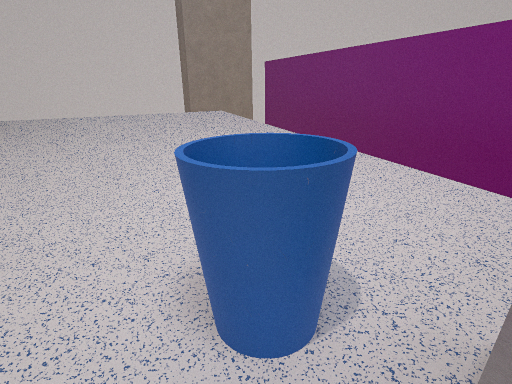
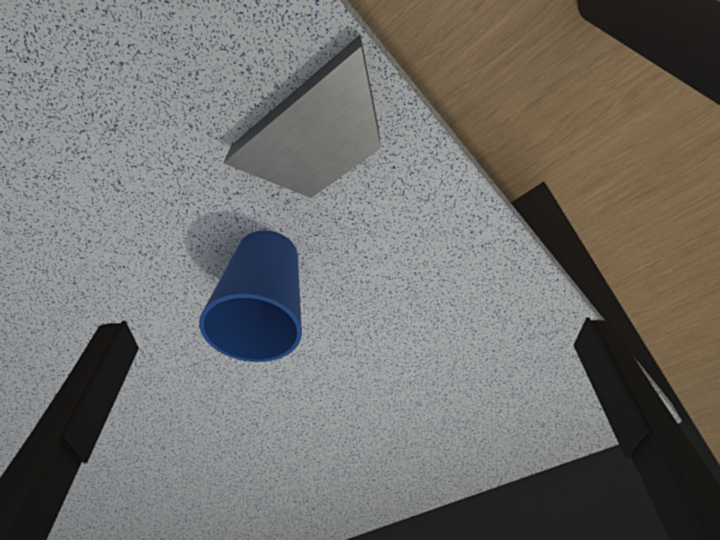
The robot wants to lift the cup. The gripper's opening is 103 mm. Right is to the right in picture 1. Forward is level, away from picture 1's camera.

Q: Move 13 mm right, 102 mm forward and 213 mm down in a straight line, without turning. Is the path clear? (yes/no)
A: yes
